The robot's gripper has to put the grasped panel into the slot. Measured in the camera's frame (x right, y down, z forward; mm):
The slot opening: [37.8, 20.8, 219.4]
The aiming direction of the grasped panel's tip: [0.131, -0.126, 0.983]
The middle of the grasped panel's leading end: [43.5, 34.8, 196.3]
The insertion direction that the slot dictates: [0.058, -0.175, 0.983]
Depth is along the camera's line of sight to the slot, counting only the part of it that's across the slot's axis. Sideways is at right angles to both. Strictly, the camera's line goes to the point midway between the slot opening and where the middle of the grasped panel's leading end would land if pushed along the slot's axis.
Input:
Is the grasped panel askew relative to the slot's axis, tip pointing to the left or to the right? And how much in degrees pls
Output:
right, 3 degrees
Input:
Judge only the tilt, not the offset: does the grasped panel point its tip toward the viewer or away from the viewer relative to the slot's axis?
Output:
away
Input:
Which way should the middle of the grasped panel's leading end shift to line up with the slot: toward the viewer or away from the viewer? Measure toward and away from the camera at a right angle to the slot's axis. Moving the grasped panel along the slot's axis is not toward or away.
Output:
toward
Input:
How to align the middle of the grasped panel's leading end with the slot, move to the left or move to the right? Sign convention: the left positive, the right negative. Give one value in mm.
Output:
+2.6
